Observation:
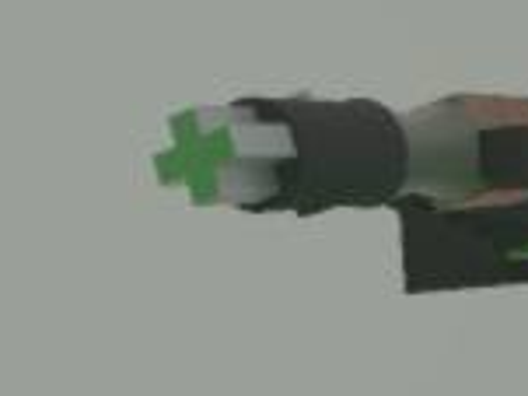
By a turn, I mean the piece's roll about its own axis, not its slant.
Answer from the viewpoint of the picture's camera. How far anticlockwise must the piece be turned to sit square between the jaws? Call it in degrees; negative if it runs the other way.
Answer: -12.0
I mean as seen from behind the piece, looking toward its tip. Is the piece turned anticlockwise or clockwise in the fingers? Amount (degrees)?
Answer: 12.0° clockwise
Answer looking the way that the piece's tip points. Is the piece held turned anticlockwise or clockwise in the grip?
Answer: Clockwise
